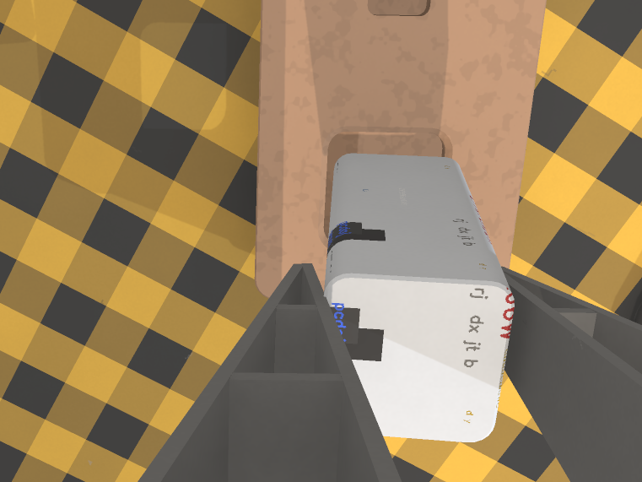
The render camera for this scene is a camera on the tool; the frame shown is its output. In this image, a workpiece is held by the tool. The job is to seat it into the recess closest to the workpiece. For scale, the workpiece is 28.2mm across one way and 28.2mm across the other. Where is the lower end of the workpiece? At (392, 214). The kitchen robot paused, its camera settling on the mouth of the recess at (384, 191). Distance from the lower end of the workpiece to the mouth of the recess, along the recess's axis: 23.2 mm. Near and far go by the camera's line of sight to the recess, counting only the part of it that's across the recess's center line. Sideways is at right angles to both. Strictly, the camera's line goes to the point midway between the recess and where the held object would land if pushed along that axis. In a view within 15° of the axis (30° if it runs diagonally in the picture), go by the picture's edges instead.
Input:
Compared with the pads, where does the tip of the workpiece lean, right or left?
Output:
Right
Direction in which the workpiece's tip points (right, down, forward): [0.12, -0.42, 0.90]
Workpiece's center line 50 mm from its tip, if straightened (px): (433, 288)
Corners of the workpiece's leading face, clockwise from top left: (337, 154), (460, 159), (446, 273), (330, 266)

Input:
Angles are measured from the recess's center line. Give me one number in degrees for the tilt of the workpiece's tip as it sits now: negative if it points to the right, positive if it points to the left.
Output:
-7°

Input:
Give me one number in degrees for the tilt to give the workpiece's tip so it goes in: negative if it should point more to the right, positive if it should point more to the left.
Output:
+7°

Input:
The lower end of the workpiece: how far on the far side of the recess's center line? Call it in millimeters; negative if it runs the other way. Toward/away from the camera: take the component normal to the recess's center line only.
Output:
-0.6

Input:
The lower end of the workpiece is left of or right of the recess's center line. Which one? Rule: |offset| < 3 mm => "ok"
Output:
ok

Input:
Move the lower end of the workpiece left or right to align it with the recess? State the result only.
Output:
Right
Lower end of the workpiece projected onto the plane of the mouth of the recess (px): (380, 191)
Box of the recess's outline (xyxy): [323, 132, 448, 248]
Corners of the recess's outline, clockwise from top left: (329, 132), (448, 134), (436, 248), (323, 245)
